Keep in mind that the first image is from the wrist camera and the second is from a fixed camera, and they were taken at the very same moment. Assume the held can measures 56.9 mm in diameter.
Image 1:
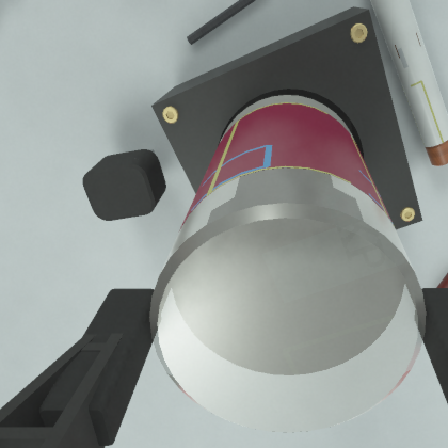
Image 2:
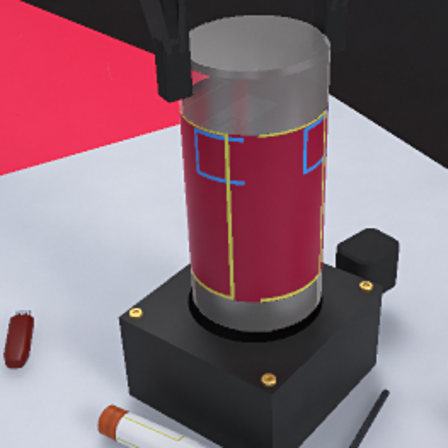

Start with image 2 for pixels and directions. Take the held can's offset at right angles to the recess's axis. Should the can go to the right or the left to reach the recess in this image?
The left
